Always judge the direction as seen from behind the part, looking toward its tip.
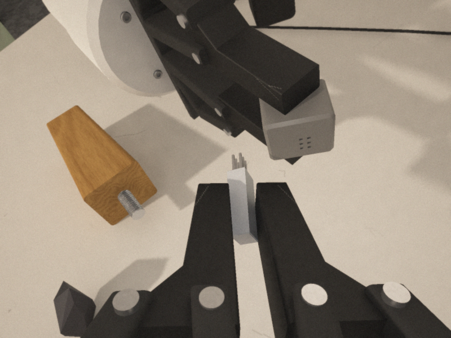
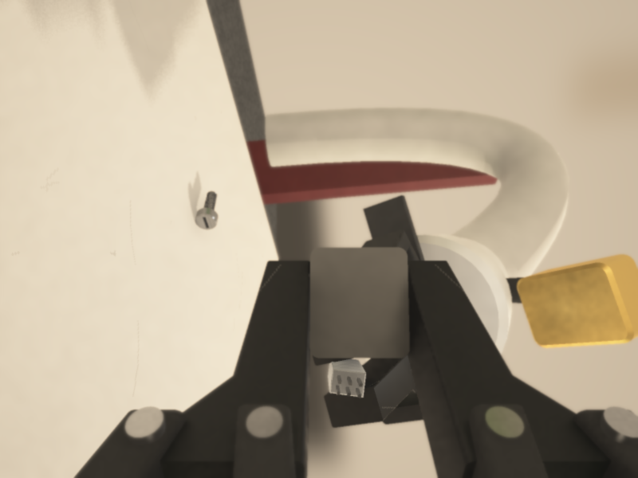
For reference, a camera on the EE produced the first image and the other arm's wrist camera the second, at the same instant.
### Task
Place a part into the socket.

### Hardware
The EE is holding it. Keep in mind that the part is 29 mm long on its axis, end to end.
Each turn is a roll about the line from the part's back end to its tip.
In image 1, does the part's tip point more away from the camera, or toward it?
away

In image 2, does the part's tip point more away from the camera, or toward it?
toward

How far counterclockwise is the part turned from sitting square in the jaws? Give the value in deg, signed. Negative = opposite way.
24
